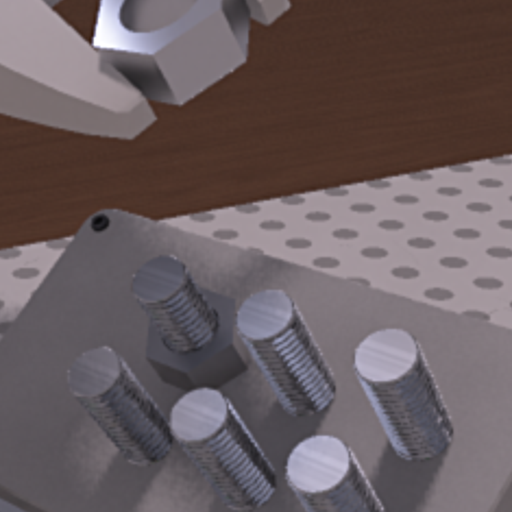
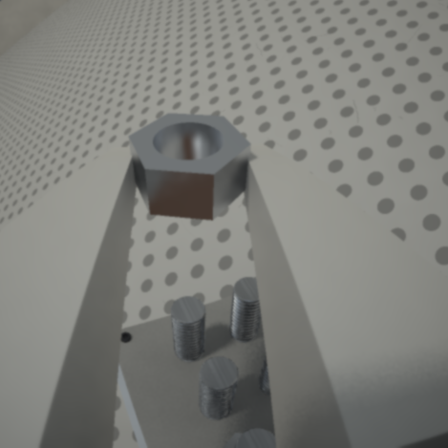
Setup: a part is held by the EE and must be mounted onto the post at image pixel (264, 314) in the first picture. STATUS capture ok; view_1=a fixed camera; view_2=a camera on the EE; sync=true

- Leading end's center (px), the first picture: (187, 53)
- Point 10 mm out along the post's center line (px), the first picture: (246, 283)
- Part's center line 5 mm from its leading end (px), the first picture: (174, 27)
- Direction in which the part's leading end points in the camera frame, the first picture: [0.43, 0.54, 0.73]
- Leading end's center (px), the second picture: (189, 184)
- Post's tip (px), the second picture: (219, 372)
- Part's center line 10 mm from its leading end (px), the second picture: (188, 140)
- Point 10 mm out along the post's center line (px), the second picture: (220, 356)
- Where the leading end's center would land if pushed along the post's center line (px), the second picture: (193, 355)
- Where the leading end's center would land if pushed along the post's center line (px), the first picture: (315, 304)

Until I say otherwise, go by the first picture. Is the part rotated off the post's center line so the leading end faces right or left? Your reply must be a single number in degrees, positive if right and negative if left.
0.5

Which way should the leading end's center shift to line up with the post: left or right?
Left

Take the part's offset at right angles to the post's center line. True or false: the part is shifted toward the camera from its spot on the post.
True

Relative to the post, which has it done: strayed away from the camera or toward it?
toward
